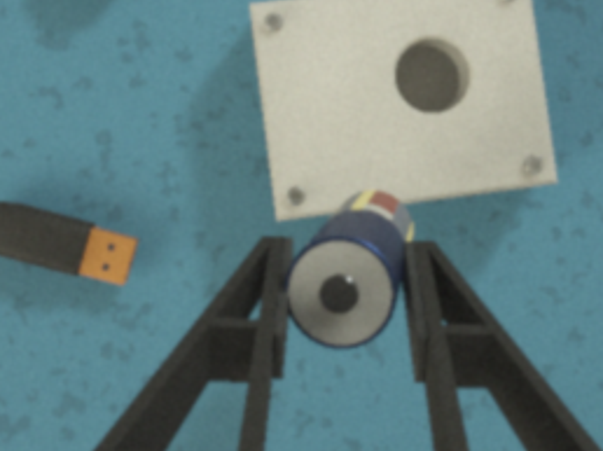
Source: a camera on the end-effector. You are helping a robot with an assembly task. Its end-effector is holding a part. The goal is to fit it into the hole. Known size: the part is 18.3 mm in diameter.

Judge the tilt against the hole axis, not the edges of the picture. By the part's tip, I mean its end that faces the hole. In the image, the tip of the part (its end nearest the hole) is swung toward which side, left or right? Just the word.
right
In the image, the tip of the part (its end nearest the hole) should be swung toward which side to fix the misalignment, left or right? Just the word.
left
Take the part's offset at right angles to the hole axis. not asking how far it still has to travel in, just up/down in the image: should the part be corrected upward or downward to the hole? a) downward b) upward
b
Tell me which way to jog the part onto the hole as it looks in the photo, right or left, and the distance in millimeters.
Right, 16 millimeters
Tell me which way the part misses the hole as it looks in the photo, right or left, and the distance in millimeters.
Left, 16 millimeters
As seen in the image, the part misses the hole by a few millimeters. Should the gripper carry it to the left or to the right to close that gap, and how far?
To the right, 16 mm
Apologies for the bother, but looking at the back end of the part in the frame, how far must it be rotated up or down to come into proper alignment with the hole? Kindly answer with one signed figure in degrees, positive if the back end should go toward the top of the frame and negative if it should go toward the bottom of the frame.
+3°
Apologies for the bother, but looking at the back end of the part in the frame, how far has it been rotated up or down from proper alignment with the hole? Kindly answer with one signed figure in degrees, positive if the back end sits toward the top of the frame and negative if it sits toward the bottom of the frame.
-3°
